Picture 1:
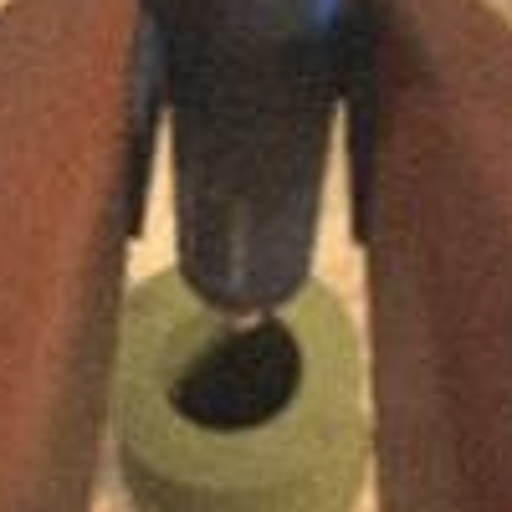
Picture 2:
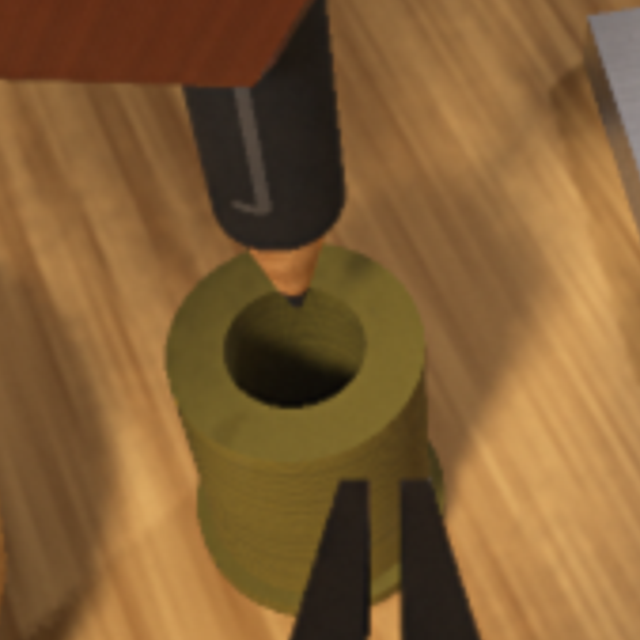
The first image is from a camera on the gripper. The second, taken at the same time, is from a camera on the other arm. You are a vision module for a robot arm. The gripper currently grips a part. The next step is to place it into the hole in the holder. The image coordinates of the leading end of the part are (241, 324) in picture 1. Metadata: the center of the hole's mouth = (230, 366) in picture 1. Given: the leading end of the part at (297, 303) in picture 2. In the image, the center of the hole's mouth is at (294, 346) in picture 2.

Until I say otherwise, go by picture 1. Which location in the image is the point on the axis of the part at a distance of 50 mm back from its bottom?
(253, 91)
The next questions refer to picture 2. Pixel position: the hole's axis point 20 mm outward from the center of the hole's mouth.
(275, 237)
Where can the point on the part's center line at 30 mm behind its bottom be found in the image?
(265, 122)
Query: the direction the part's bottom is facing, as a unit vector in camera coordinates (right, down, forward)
[0.04, 0.43, 0.90]
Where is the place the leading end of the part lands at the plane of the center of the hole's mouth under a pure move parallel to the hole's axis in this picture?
(306, 358)
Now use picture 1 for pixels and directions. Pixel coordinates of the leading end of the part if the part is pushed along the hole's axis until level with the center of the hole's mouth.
(245, 356)
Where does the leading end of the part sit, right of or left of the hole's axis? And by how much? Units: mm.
right, 1.8 mm
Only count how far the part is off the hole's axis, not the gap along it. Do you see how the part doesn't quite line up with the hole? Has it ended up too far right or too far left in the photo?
It's ended up too far right.
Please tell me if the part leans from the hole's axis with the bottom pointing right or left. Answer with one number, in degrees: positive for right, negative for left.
-3
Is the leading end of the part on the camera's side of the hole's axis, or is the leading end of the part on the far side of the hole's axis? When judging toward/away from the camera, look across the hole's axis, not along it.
far side
